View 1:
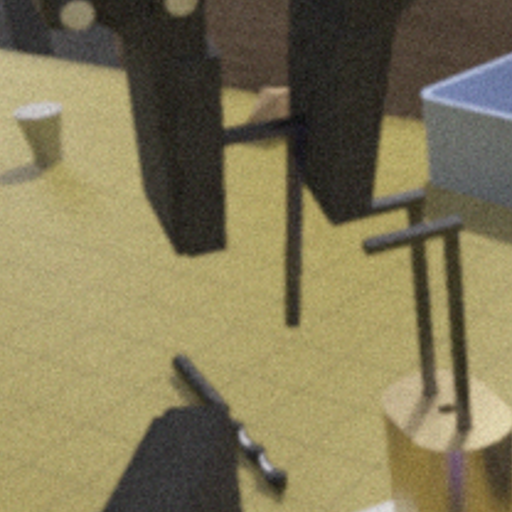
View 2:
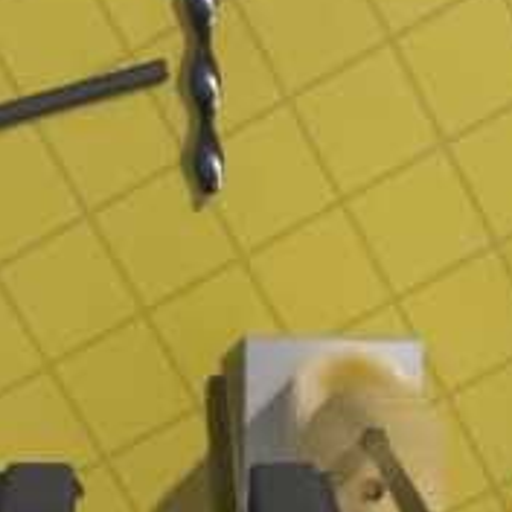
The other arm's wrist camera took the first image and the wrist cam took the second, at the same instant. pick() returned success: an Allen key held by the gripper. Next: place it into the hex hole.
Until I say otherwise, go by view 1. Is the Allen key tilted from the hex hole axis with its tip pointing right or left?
Left
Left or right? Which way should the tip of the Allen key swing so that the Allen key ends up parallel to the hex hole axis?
Right
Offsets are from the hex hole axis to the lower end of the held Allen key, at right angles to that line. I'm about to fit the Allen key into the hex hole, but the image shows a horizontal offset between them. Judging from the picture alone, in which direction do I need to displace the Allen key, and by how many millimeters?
Right, 30.5 mm.
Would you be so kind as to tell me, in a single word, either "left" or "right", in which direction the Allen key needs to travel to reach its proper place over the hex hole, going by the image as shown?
right
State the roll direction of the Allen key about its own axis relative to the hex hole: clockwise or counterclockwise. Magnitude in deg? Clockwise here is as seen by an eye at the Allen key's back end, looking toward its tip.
Hard to tell from this view: probably between 24° clockwise and 5° counterclockwise. A closer look or another angle would help.
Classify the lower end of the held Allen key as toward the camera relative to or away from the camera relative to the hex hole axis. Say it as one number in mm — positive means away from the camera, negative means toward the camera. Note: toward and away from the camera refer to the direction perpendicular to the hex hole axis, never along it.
10.4
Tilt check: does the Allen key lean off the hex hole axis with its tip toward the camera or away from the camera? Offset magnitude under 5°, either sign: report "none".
Away
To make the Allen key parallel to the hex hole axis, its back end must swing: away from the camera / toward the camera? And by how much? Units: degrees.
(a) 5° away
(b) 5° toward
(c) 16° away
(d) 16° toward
c
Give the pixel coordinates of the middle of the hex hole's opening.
(447, 409)
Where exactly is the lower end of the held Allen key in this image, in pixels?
(292, 323)
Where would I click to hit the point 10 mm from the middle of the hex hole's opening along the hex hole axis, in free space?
(444, 369)
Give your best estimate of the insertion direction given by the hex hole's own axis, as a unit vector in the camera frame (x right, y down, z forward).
[0.04, 0.86, 0.50]
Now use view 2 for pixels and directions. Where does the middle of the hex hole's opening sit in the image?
(371, 490)
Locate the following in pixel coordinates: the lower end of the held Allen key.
(217, 384)
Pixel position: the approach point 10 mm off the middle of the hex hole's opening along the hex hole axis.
(380, 508)
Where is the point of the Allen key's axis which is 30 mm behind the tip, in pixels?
(227, 505)
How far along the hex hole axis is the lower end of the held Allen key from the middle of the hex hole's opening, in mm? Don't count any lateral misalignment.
19.1 mm
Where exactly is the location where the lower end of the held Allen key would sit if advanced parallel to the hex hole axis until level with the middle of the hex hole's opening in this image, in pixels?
(216, 360)
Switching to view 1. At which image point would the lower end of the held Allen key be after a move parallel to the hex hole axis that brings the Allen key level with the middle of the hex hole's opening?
(303, 400)
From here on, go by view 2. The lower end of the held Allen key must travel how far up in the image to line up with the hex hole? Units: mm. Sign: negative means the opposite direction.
-20.6
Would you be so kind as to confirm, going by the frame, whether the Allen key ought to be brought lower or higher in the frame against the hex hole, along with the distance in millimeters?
Lower, 20.6 mm
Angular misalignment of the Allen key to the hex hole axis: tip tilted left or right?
Left
